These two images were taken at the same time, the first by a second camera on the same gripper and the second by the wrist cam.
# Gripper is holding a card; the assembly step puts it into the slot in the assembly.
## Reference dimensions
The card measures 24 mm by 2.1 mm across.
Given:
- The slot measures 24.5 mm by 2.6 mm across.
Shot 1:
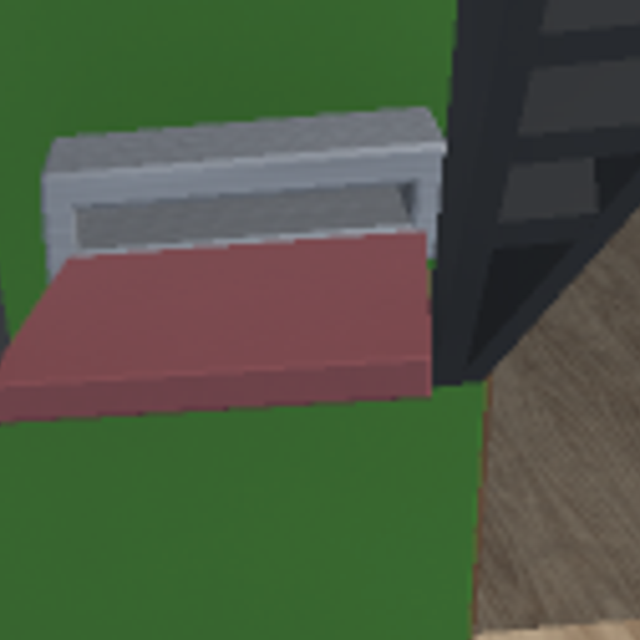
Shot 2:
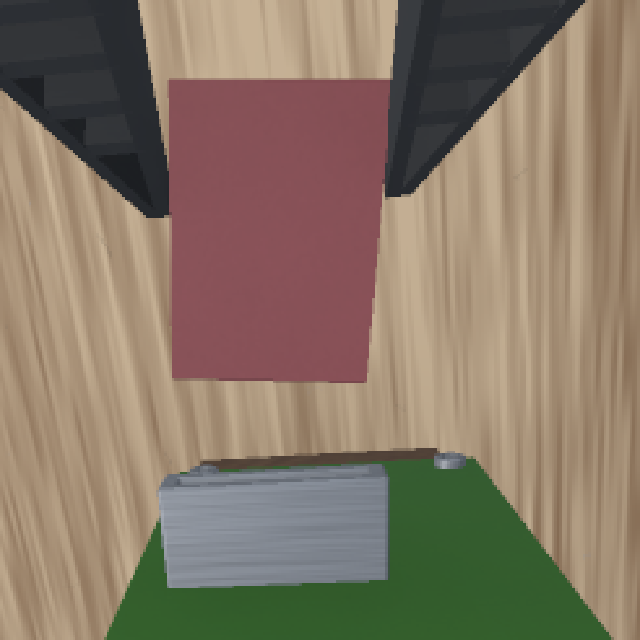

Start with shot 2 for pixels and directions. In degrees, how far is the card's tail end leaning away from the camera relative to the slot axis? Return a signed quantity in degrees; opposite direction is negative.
-2
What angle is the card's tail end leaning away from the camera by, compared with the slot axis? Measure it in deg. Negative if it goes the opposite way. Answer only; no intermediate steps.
-2
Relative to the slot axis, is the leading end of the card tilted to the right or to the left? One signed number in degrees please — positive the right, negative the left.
-5
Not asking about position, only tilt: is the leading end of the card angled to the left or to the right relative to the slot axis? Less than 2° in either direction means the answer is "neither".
left
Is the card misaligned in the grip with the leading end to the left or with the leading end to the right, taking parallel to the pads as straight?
left
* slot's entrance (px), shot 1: x=243, y=218
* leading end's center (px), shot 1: x=244, y=260
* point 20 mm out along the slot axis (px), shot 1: x=249, y=291
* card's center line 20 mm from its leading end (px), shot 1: x=221, y=335
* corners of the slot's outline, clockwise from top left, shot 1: x=74, y=211, x=414, y=184, x=412, y=225, x=77, y=251
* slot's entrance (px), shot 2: x=272, y=475
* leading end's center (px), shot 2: x=268, y=380
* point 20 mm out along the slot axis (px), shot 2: x=264, y=314
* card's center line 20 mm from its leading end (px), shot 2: x=275, y=202
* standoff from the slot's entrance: 12 mm
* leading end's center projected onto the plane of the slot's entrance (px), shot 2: x=273, y=475
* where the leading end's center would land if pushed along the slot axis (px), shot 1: x=241, y=218
